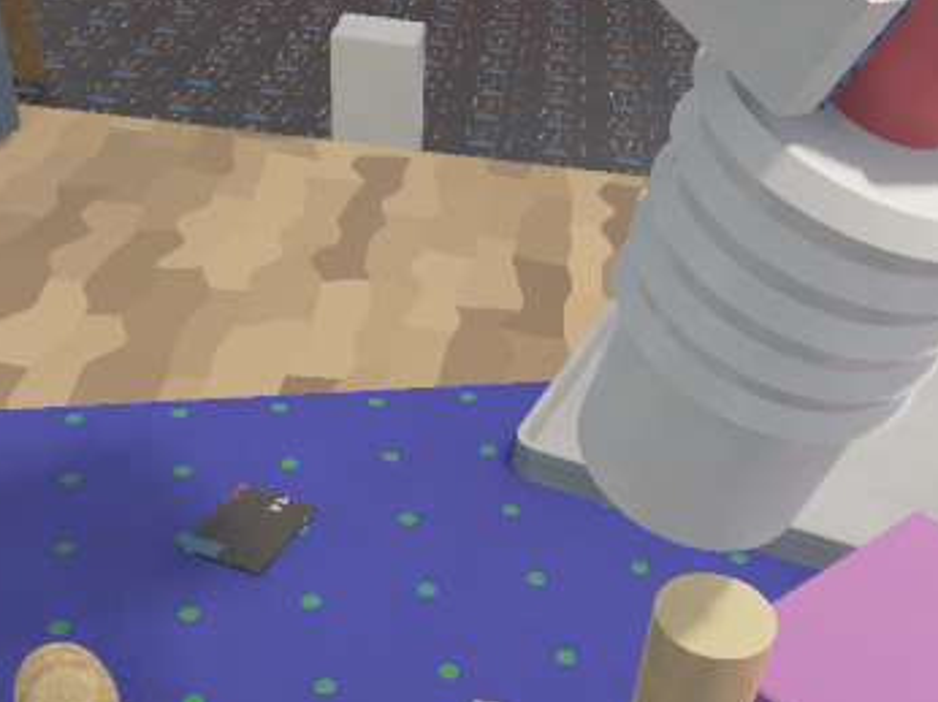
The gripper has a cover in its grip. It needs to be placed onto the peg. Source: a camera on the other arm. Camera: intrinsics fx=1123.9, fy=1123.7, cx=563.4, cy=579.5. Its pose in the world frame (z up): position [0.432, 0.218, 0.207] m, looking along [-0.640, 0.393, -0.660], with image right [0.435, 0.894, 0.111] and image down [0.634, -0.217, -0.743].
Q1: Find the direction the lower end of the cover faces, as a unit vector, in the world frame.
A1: [-0.27, -0.06, -0.96]
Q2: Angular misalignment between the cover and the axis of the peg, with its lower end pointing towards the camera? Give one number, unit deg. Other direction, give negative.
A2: -10
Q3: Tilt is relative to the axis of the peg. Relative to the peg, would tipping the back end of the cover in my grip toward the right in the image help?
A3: No
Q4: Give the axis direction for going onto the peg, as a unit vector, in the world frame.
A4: [0.00, 0.00, -1.00]
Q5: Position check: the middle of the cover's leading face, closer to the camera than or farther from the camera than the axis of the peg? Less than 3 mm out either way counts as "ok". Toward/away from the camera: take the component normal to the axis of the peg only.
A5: Farther
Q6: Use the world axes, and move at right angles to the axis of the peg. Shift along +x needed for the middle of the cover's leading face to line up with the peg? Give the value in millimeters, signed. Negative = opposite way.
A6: 9
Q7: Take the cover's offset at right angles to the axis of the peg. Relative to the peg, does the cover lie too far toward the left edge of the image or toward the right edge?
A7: It lies too far toward the left edge.
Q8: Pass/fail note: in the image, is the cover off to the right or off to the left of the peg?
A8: Off to the left
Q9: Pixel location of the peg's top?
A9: (715, 614)
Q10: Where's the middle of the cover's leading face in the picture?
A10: (691, 454)
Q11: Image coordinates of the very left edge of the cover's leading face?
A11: (580, 409)
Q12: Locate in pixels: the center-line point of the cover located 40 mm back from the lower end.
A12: (907, 70)
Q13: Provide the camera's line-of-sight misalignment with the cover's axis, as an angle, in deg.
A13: 47°
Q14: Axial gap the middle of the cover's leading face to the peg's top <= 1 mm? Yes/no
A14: No
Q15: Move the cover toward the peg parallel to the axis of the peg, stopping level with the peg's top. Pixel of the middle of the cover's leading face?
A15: (667, 559)
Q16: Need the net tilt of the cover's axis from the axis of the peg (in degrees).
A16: 16°
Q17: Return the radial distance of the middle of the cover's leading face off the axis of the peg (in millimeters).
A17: 9 mm
